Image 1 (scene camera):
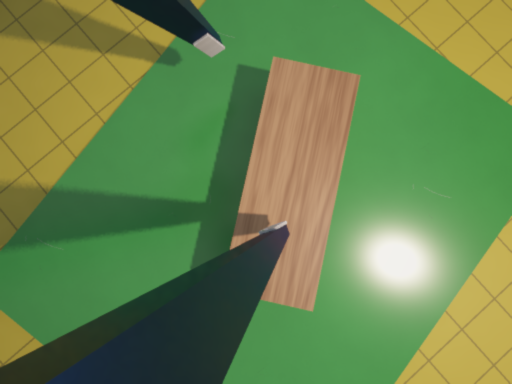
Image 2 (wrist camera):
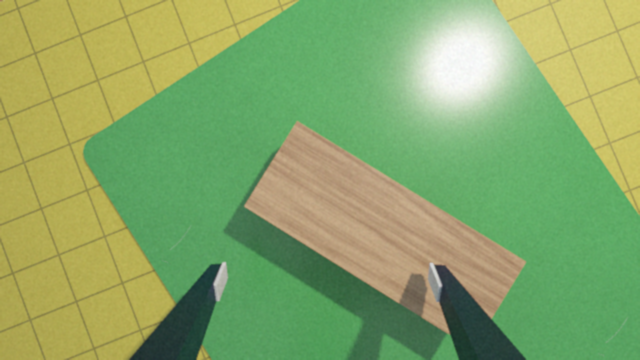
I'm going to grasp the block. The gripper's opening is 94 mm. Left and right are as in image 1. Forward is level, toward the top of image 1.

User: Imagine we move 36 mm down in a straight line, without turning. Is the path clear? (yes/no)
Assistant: no
